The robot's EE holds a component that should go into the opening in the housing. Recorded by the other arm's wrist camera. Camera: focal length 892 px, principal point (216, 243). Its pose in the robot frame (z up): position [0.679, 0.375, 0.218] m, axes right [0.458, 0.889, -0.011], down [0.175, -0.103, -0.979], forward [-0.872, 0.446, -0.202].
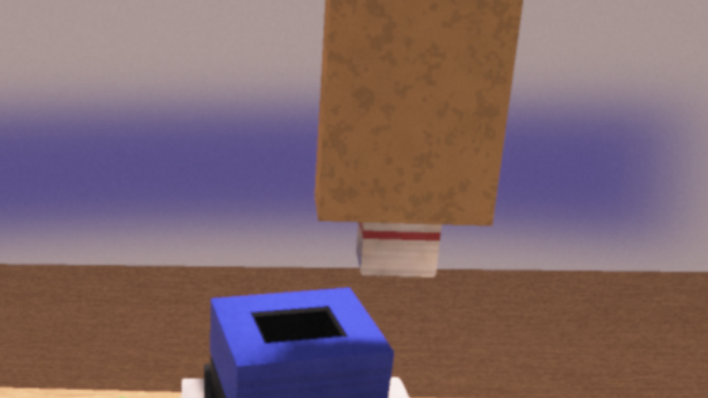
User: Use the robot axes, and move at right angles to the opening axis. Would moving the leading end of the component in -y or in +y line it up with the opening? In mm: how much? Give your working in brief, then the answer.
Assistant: Move right ≈ -8.8 mm, along [0.59, 0.80, -0.07]
Move away from the camera ≈ 1.5 mm, along [-0.77, 0.59, 0.22]
y: -8.8 × 0.8 + 1.5 × 0.59 = -6.2 mm
Answer: 6.2 mm -y

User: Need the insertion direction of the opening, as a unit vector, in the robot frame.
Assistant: [-0.22, 0.08, -0.97]

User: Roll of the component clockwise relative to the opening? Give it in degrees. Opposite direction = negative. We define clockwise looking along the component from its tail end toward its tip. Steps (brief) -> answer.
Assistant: Across its tip, its midline runs from (357, 265) to (431, 267)
Matched to the opening, that would run from (359, 268) to (428, 263)
So it's rolled about 14° clockwise
Answer: 14

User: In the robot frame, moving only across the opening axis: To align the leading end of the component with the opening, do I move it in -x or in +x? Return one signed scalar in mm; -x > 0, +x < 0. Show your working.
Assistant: Move right ≈ -8.8 mm, along [0.59, 0.80, -0.07]
Move away from the camera ≈ 1.5 mm, along [-0.77, 0.59, 0.22]
x: -8.8 × 0.59 + 1.5 × -0.77 = -6.3 mm
Answer: 6.3

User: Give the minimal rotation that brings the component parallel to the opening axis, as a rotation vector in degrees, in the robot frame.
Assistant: [1, 3, 0]

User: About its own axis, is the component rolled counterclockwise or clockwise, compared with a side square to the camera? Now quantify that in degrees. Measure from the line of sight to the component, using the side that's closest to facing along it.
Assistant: 9 degrees counterclockwise

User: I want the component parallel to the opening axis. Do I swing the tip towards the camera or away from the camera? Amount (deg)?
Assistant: 3 degrees away

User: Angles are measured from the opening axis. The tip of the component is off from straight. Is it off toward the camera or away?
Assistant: toward

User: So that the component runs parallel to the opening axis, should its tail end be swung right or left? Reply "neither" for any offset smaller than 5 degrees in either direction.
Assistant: neither

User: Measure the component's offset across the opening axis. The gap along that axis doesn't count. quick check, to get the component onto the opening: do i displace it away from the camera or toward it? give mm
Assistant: away from the camera, 1.5 mm

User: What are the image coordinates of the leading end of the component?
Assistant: (394, 266)

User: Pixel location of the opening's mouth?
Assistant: (298, 323)

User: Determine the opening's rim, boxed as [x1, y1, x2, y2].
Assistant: [253, 307, 343, 341]

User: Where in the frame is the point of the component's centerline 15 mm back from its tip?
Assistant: (409, 110)

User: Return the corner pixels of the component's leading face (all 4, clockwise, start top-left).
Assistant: (355, 255), (427, 257), (435, 277), (360, 275)

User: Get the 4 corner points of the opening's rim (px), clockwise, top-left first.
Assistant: (253, 313), (326, 307), (343, 335), (267, 341)

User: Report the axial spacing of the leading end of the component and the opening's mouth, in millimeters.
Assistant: 8.2

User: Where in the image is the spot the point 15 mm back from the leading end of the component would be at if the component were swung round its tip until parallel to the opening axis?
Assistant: (412, 112)

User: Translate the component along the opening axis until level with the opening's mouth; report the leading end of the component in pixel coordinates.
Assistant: (386, 340)

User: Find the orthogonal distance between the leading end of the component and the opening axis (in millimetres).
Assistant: 8.9
